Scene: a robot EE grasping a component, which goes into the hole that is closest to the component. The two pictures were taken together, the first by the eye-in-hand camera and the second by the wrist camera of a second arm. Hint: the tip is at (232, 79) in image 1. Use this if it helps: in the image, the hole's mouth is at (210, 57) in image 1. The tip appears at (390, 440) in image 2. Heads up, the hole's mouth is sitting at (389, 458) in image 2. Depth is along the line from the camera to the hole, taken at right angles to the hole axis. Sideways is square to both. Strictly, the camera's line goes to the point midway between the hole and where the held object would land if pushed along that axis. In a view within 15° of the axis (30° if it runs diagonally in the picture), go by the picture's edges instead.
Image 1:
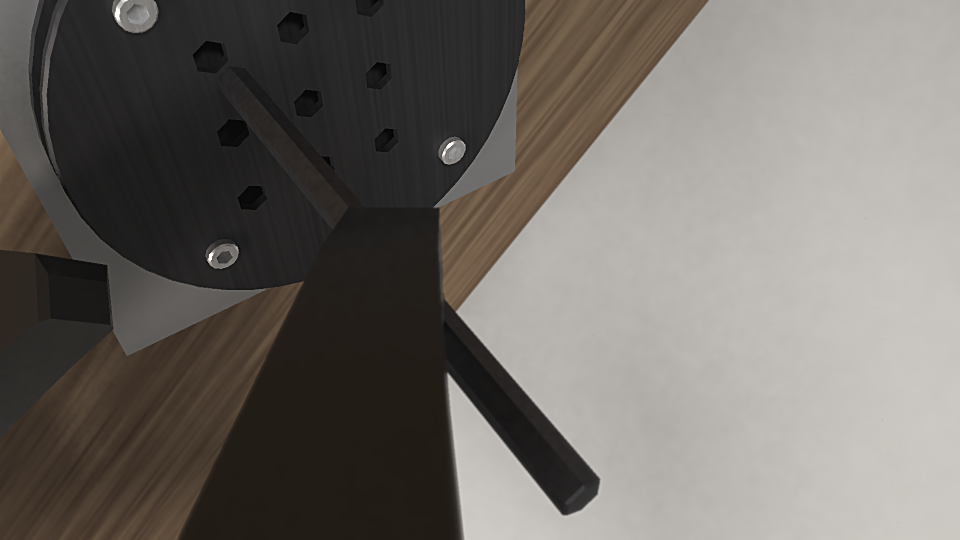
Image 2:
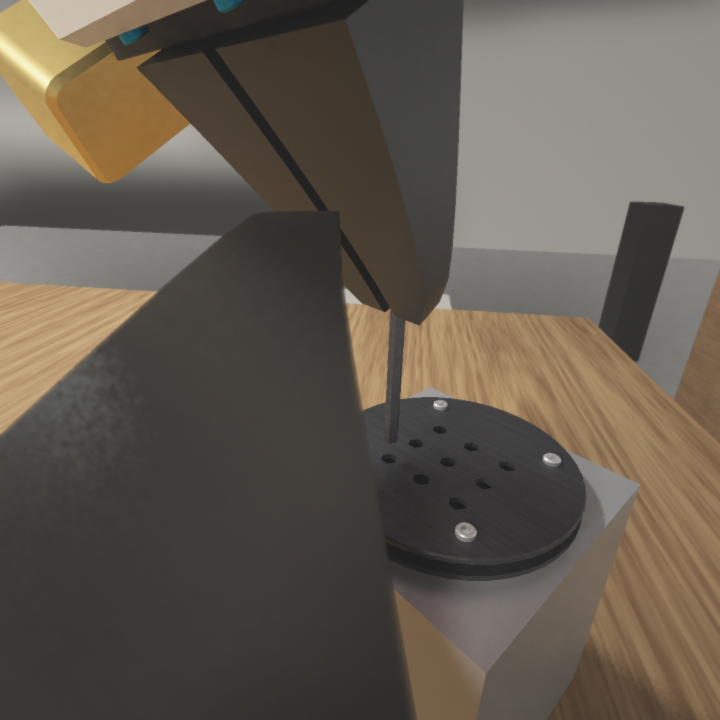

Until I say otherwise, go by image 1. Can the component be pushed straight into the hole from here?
Yes. It's lined up and straight, so guide it straight in.
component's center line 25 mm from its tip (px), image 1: (320, 184)
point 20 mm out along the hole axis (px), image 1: (274, 133)
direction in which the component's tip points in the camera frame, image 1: [-0.57, -0.61, 0.55]
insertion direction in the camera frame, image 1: [-0.57, -0.61, 0.55]
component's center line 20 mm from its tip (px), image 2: (394, 381)
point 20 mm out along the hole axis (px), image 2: (392, 401)
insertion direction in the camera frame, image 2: [-0.03, 0.91, 0.41]
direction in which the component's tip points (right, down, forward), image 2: [-0.03, 0.91, 0.41]
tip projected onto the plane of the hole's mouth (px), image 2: (389, 457)
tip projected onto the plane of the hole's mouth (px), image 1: (213, 56)
